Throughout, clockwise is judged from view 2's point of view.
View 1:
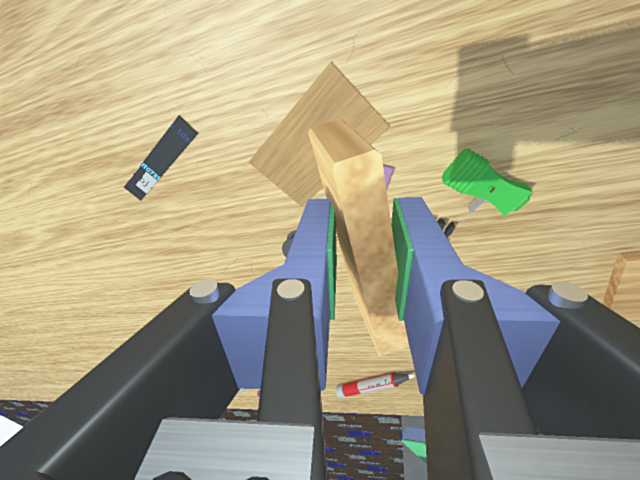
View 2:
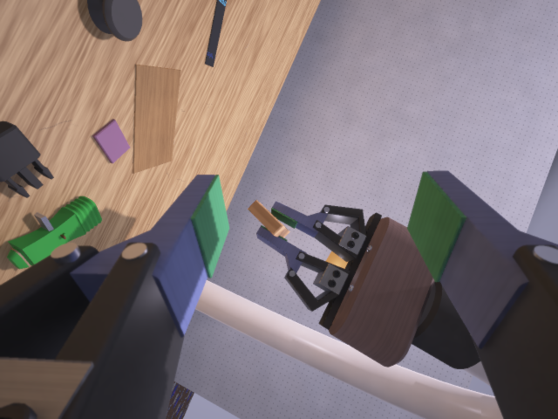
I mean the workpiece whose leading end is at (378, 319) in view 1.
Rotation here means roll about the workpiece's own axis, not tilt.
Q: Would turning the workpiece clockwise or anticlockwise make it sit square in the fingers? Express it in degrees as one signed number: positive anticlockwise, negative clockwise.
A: 16
